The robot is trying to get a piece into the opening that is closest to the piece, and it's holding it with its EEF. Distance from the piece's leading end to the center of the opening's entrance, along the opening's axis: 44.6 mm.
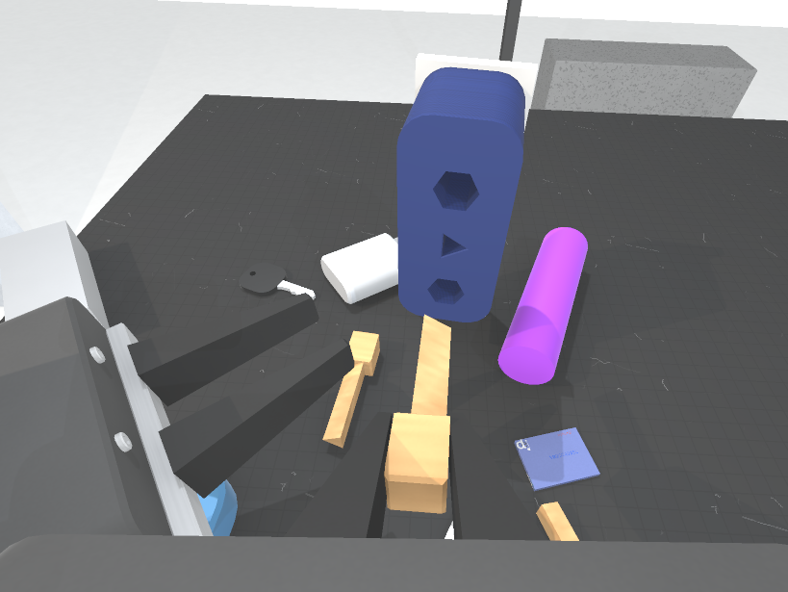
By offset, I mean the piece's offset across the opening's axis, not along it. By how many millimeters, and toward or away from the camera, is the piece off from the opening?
0.9 mm toward the camera.
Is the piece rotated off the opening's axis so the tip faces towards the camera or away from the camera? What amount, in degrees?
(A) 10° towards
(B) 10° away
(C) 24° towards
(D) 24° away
B
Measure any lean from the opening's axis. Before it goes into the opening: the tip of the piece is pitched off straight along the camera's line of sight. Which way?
Away from the lens
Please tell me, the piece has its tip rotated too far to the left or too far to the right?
Too far to the left.
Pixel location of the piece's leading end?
(433, 327)
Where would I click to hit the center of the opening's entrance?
(450, 247)
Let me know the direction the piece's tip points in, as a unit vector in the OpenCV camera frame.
[0.09, -0.63, 0.77]
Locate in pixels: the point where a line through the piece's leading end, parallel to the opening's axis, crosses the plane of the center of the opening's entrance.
(450, 245)
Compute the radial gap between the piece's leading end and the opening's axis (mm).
1.0
